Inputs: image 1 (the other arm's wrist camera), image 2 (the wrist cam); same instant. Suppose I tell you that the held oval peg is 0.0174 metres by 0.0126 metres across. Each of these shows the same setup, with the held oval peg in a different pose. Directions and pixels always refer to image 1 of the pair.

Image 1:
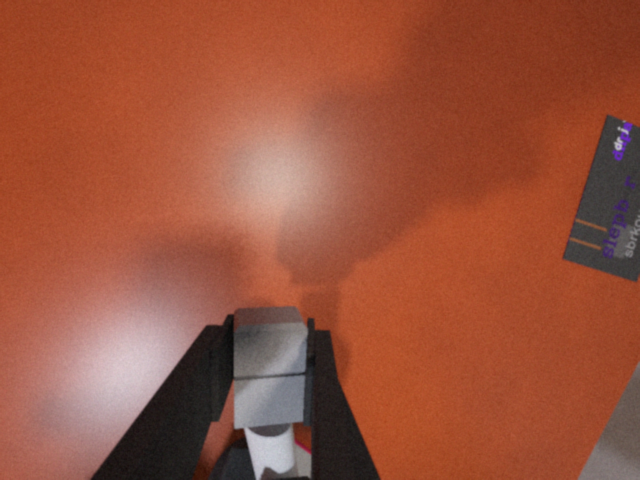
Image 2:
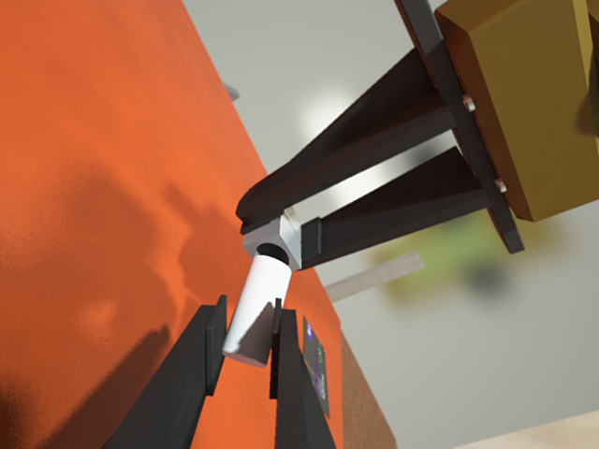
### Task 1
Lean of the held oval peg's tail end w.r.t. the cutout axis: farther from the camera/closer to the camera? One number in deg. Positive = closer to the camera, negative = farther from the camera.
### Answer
-18

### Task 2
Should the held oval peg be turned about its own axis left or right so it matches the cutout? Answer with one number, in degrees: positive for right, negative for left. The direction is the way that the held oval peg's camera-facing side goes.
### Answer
33

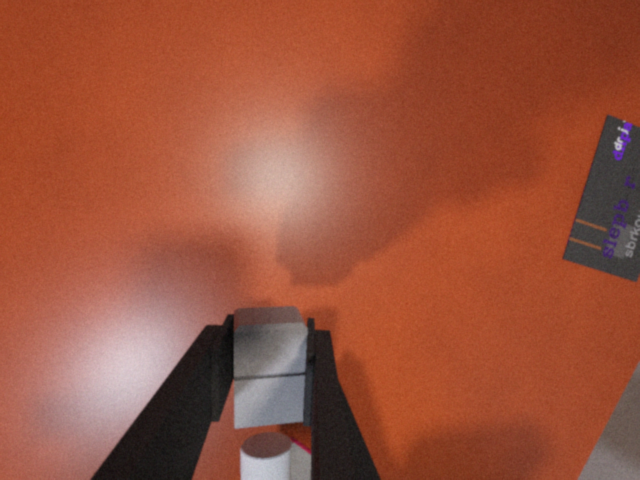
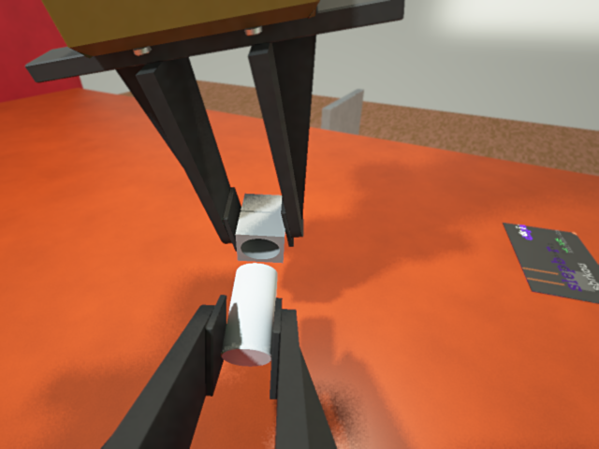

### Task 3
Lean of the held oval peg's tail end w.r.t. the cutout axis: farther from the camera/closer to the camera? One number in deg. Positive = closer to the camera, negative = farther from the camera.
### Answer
0

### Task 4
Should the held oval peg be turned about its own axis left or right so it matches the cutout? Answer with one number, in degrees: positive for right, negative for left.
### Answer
0

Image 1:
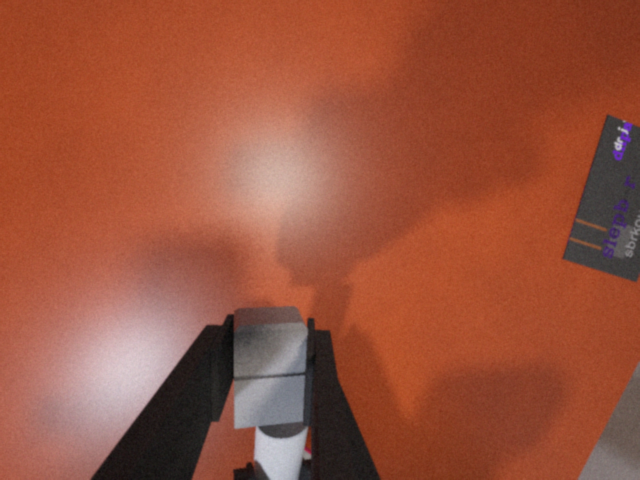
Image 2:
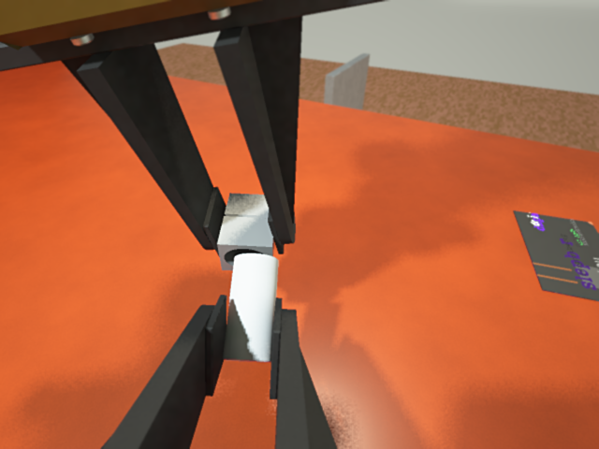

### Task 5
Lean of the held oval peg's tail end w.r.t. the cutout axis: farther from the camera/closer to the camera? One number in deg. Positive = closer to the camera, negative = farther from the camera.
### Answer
-20

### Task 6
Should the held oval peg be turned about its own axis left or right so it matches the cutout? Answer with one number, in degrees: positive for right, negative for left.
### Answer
0

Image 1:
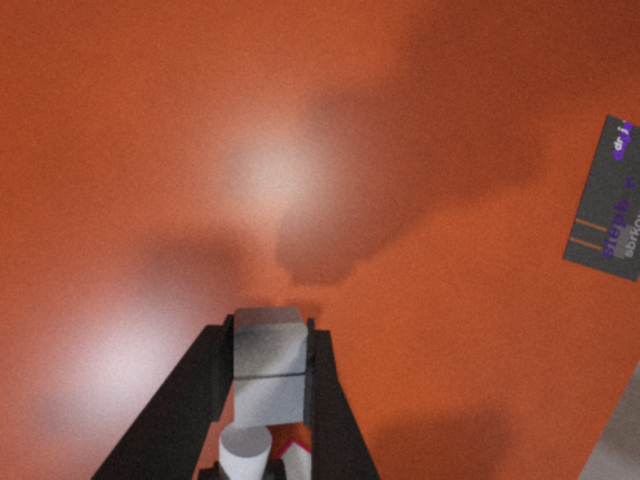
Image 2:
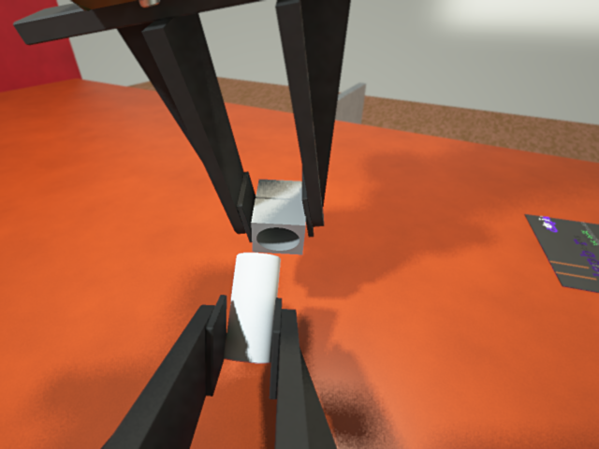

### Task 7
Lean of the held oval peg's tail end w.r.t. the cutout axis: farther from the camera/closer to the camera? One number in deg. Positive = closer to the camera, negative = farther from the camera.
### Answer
-31

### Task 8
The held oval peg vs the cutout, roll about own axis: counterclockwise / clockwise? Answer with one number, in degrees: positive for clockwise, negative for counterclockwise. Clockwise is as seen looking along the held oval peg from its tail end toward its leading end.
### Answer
-12
